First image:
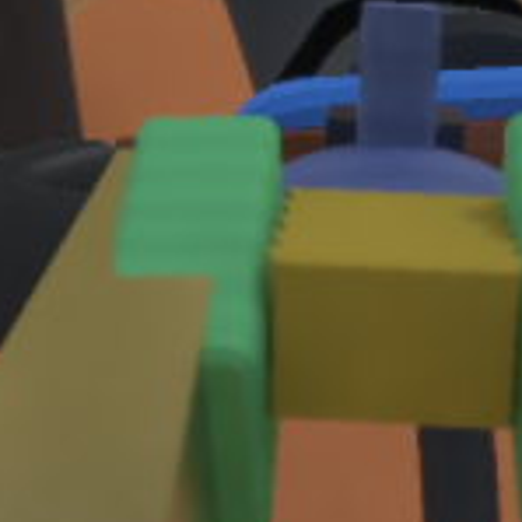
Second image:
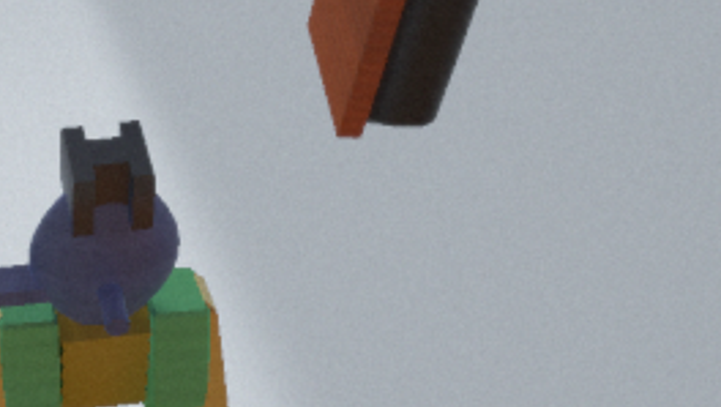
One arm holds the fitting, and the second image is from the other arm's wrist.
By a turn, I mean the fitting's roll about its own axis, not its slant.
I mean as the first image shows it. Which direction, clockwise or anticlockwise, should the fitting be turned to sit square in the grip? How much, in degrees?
3° anticlockwise
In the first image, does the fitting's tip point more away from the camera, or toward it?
away
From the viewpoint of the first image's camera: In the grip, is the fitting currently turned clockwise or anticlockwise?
clockwise
